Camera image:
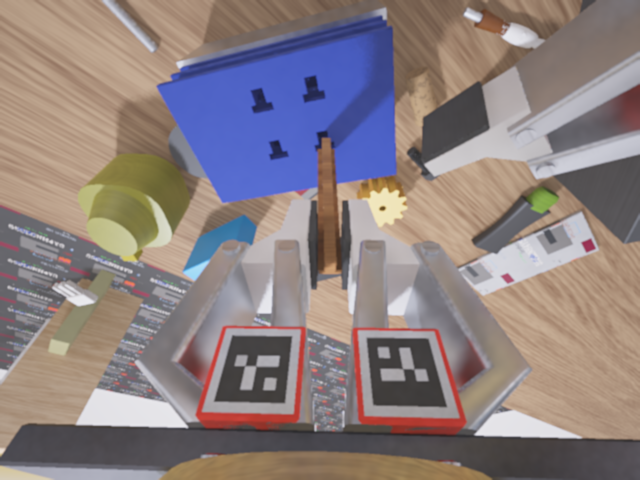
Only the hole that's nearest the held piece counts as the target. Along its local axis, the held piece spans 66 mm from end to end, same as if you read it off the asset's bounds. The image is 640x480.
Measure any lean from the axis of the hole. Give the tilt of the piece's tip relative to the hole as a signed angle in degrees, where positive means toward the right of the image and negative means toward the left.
-2°
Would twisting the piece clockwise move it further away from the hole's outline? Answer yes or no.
Yes
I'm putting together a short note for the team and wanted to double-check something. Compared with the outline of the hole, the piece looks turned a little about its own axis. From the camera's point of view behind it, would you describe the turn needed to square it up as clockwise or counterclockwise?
Counterclockwise
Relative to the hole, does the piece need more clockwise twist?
No.
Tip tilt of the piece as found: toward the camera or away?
As found, the tip is tilted 10° toward the camera.
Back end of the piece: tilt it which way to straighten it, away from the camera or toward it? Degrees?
Toward the camera, 10°
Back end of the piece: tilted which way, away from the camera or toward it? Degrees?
Away from the camera, 10°
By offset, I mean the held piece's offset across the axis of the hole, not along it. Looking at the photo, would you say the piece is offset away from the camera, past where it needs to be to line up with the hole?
Yes
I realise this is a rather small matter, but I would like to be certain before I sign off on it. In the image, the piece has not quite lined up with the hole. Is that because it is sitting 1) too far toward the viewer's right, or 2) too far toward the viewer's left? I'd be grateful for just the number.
1
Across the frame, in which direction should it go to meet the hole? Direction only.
left
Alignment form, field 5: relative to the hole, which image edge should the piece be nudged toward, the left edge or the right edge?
Left edge
